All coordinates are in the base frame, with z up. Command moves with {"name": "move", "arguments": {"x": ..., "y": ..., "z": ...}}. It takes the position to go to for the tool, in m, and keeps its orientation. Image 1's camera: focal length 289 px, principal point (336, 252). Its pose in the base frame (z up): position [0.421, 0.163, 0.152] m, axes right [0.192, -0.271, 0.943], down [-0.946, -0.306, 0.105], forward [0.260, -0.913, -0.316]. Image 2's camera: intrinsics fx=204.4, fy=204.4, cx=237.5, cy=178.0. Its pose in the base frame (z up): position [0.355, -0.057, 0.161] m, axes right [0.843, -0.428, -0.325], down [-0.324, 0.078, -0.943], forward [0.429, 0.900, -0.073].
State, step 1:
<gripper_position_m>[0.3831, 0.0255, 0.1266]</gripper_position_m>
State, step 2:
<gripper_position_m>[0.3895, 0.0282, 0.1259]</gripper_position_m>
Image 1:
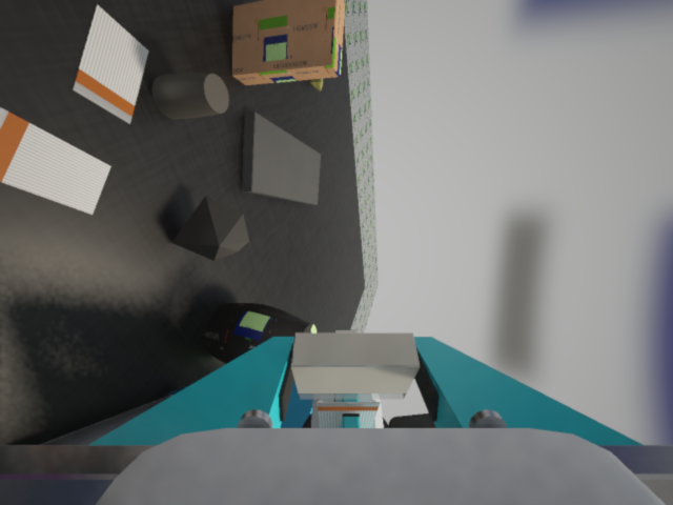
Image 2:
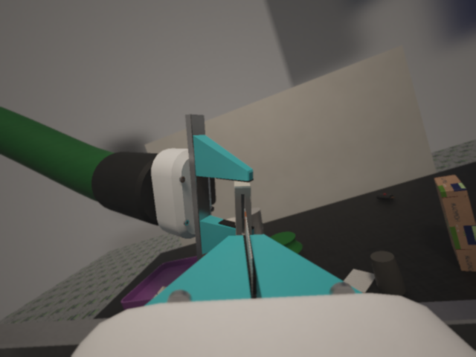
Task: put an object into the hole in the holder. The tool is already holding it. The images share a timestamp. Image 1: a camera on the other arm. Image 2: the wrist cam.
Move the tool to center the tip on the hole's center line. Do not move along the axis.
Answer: {"name": "move", "arguments": {"x": 0.3896, "y": 0.0281, "z": 0.1263}}
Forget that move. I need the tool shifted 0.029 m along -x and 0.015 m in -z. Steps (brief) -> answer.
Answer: Now at [0.3895, 0.0282, 0.1259]
Move by [-0.0290, 0.0000, -0.0150]
x: 0.3895 - 0.0290 = 0.3605
y: 0.0282 + 0.0000 = 0.0282
z: 0.1259 - 0.0150 = 0.1109
Final answer: {"name": "move", "arguments": {"x": 0.3605, "y": 0.0282, "z": 0.1109}}
